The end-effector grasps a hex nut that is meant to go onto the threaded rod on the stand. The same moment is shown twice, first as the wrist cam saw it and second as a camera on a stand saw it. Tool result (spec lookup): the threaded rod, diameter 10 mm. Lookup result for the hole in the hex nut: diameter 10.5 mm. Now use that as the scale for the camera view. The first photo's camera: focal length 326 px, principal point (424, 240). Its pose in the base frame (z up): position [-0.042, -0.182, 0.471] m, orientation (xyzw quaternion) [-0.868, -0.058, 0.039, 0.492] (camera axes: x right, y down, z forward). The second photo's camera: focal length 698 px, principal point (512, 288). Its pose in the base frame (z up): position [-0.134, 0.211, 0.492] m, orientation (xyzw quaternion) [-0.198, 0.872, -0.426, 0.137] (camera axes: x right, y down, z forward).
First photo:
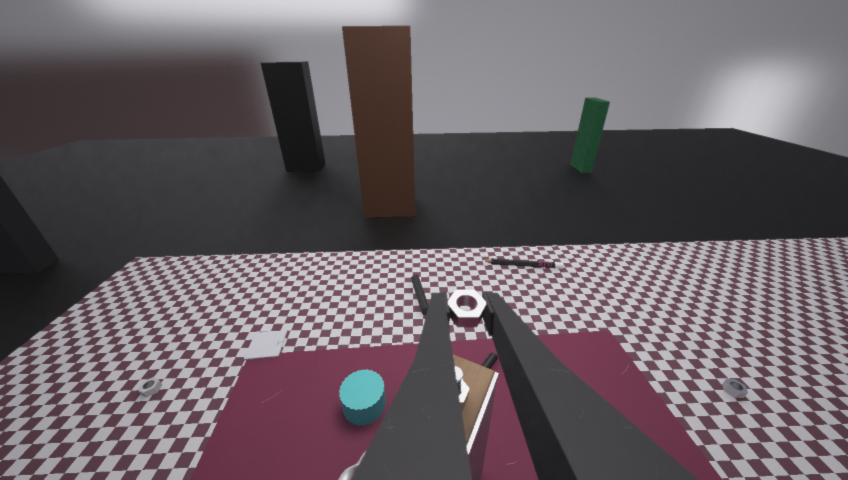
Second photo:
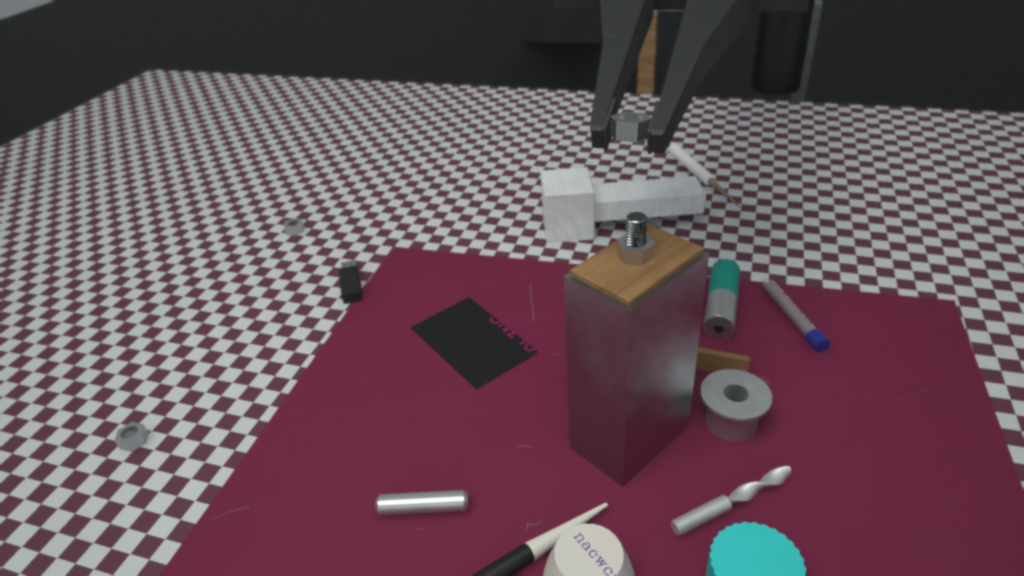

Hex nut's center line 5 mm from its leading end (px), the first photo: (466, 307)
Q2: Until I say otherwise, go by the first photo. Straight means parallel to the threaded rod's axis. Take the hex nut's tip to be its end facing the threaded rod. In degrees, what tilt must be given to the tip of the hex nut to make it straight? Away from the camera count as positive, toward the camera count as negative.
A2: -7.5°
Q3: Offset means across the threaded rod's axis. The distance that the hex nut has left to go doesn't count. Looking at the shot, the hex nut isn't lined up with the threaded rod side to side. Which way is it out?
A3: Right
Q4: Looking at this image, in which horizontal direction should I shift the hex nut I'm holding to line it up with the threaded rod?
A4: To the left.
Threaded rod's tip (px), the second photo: (636, 216)
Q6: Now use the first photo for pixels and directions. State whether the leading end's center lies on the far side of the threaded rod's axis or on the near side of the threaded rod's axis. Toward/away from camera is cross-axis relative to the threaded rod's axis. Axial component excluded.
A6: Far side
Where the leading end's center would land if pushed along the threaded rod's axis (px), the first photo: (461, 370)
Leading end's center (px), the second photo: (630, 136)
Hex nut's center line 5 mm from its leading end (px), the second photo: (630, 125)
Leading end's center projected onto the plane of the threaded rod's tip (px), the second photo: (627, 217)
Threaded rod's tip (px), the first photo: (454, 373)
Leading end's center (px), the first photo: (465, 314)
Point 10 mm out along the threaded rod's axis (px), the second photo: (637, 198)
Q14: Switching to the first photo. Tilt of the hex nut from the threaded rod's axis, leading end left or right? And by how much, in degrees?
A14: Left, 1.7 degrees
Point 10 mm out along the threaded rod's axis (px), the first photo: (454, 361)
